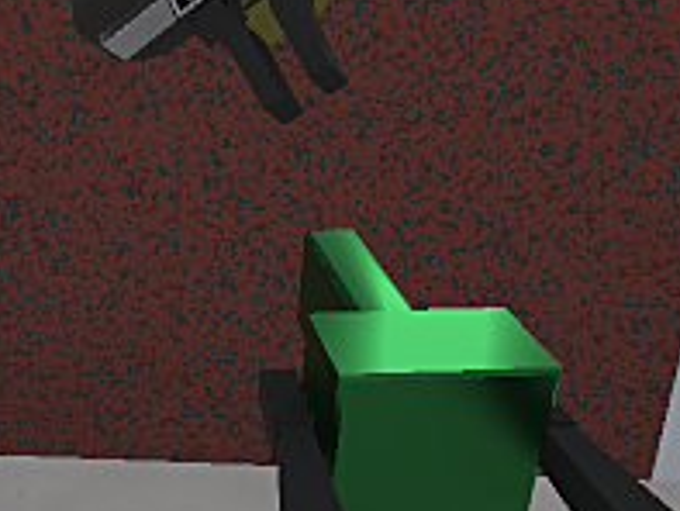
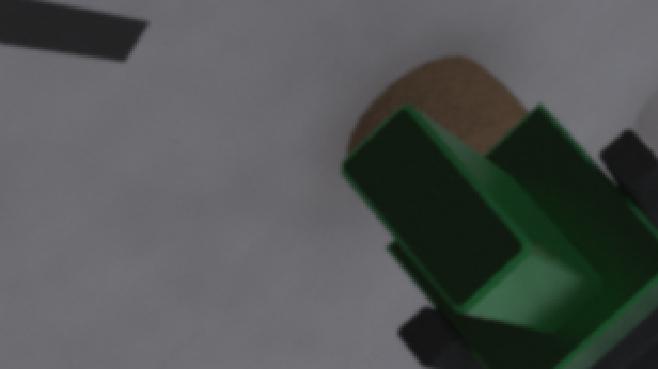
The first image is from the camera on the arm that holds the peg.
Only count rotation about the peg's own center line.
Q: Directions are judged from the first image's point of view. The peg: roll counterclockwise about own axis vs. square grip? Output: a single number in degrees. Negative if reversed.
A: 0
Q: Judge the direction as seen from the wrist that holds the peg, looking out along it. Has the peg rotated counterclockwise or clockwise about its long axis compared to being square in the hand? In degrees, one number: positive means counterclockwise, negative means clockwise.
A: 0
